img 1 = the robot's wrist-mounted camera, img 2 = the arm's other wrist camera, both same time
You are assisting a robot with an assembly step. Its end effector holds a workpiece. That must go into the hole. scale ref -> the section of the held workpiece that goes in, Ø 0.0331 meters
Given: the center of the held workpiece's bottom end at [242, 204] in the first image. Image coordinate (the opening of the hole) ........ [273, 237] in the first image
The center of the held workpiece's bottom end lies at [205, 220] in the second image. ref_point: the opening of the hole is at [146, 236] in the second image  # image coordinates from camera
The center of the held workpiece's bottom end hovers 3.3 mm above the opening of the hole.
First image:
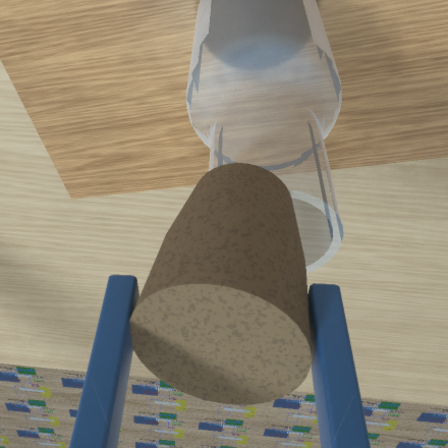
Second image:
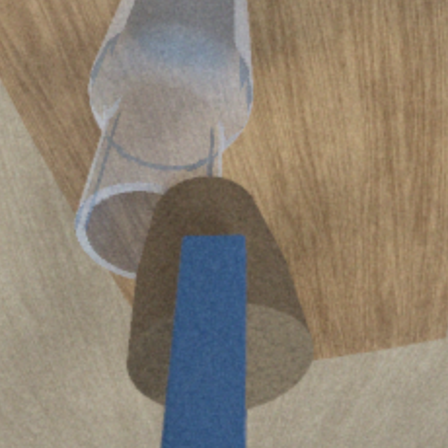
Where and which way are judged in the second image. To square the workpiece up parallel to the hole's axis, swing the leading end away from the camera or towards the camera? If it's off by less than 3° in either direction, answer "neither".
towards
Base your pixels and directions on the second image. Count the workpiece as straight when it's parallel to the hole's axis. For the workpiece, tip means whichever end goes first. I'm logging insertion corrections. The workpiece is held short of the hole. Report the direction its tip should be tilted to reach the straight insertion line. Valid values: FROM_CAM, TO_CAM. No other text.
TO_CAM
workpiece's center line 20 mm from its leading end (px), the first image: [232, 257]
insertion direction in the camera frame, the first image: [0.08, -0.63, 0.78]
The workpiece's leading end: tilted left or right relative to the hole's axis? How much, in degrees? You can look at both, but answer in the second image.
5° left
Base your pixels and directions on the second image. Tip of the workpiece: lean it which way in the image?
Right
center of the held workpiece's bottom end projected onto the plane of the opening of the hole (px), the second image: [206, 210]
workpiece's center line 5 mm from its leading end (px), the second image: [207, 232]
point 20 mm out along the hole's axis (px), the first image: [277, 297]
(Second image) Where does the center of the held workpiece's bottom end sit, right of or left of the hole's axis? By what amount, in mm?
15 mm right
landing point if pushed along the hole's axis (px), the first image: [242, 195]
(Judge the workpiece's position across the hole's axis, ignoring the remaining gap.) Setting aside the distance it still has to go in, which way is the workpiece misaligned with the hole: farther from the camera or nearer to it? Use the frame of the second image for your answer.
Nearer
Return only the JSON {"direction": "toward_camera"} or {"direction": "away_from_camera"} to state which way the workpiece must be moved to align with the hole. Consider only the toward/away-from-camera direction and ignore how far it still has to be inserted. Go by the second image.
{"direction": "away_from_camera"}
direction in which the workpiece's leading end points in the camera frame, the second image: [-0.03, -0.51, 0.86]
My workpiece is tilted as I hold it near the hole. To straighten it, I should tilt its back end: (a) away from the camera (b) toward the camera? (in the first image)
a
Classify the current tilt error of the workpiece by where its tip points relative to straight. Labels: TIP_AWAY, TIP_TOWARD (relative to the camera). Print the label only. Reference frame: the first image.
TIP_AWAY
